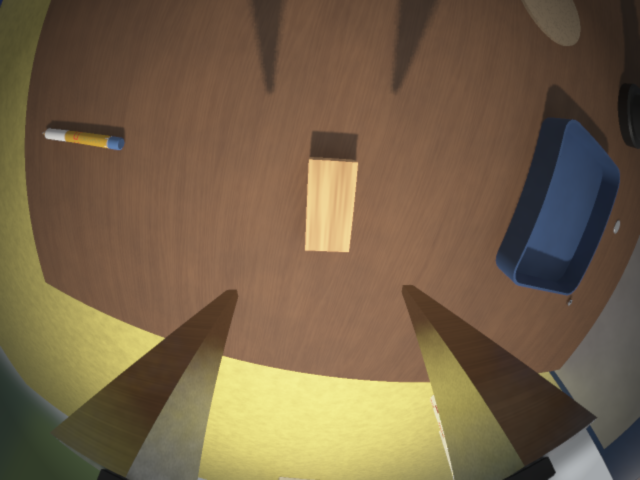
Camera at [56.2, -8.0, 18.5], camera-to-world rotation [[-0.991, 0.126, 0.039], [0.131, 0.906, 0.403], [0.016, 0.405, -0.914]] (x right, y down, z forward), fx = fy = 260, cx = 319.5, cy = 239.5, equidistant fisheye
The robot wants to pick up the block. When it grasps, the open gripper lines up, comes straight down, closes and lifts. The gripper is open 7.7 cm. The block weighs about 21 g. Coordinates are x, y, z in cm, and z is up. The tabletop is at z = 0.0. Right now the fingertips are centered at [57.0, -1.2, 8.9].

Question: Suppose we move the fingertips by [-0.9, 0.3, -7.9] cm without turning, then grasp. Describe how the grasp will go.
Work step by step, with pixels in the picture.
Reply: Open fingertips: [278, 232] and [382, 230]
Their height above the table: 1.0 cm
Way in: clear.
The fingers overlap it by 0.7 cm from their tips.
Width at the pads: 3.1 cm
Once gripped, the pads press on it head-on.
Weight: about 21 g
Center of mass: [329, 204], 2.0 cm horizontally from the middle of where it's gripped
The pads can hold that.
Answer: It's held firmly, and lifts cleanly.

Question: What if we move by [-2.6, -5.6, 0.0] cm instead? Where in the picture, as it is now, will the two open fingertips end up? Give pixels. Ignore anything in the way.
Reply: [266, 161] and [459, 163]

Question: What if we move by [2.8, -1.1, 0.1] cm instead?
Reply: [178, 278] and [340, 278]
